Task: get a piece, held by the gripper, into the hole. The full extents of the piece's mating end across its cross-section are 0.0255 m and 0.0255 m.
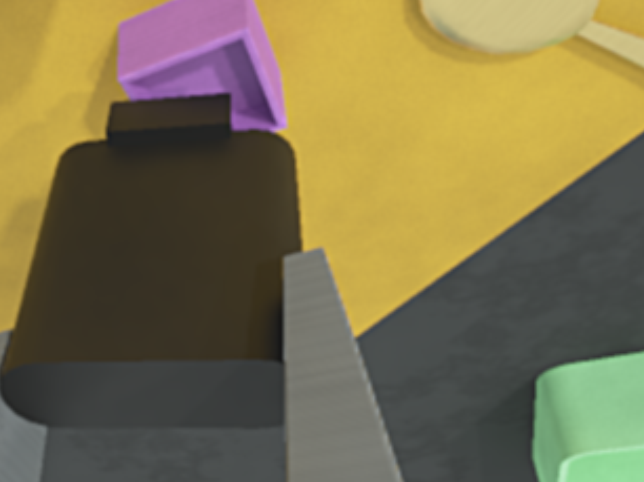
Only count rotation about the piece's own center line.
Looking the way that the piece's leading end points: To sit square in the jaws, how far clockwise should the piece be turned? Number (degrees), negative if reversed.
-17

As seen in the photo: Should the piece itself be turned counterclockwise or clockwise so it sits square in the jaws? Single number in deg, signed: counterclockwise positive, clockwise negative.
17
